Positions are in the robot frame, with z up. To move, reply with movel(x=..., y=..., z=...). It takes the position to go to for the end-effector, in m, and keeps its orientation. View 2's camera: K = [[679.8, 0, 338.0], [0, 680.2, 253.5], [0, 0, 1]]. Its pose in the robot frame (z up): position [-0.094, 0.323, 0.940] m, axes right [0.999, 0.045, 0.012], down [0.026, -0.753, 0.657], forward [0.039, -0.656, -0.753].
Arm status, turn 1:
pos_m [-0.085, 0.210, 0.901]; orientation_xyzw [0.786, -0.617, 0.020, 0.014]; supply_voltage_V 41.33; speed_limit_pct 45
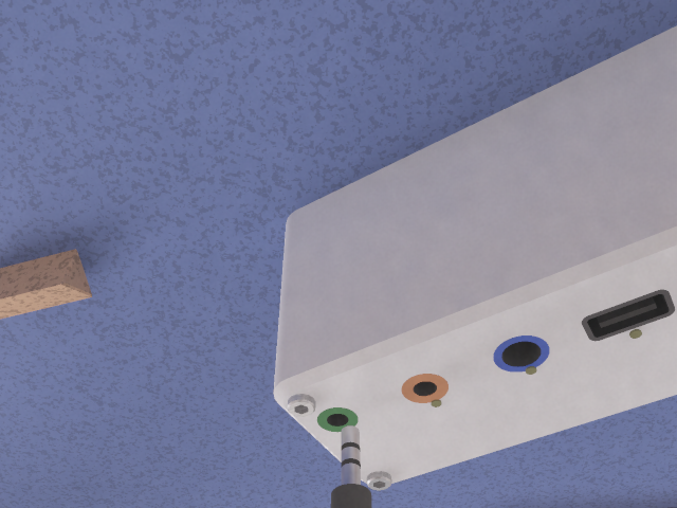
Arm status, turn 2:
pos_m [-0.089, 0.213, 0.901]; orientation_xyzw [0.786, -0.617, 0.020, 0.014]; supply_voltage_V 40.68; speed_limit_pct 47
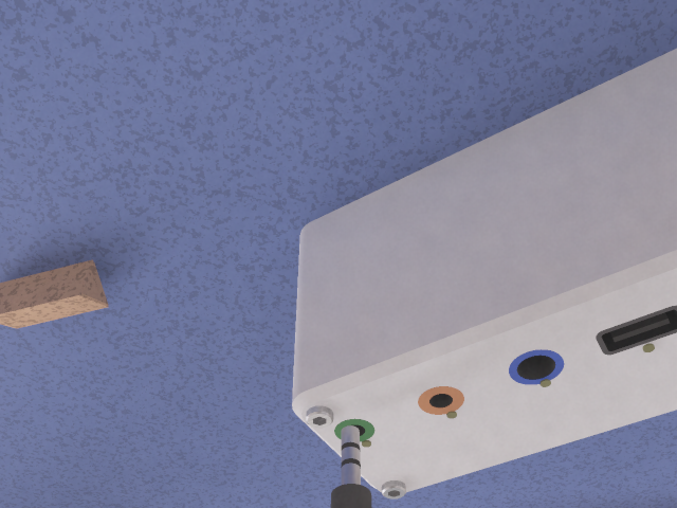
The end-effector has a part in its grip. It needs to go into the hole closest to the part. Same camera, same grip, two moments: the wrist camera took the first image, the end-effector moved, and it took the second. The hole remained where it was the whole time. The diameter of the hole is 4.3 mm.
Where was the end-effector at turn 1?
[-0.085, 0.210, 0.901]
